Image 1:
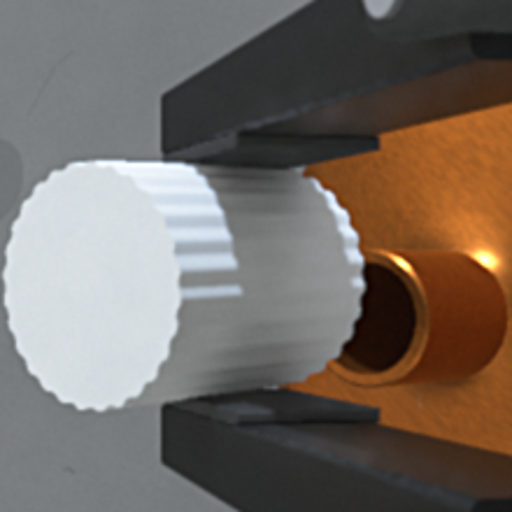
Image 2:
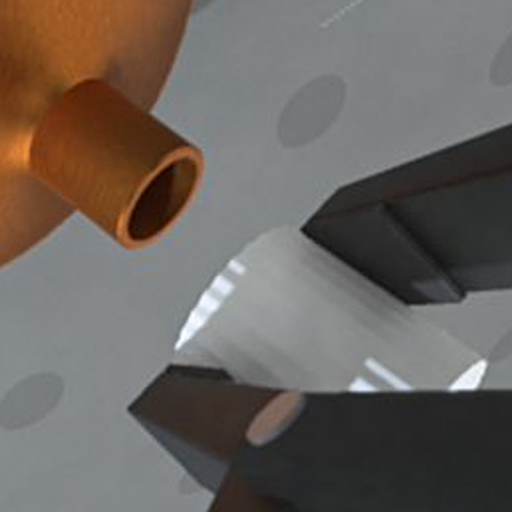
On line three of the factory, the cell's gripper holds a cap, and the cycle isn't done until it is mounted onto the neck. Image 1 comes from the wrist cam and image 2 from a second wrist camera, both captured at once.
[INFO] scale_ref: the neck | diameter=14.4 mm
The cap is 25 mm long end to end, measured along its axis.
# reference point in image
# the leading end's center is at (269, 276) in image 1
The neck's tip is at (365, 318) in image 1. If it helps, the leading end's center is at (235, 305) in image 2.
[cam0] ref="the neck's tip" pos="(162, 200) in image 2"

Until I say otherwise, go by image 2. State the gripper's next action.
Shift the cap 4.3 mm toward the top of the picture and 0.7 mm to the far side. Then slide it straight on.
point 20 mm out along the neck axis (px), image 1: (242, 322)
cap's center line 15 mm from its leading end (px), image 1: (164, 282)
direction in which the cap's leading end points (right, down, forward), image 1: [0.76, -0.03, 0.64]
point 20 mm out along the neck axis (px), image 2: (293, 301)
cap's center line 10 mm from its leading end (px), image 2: (306, 357)
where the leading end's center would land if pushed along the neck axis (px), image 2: (138, 227)
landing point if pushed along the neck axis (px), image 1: (362, 276)
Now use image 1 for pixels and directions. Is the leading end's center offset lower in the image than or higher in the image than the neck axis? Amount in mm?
4.3 mm higher
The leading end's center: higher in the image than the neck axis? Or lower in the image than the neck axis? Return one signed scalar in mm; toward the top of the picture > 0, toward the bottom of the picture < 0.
4.3
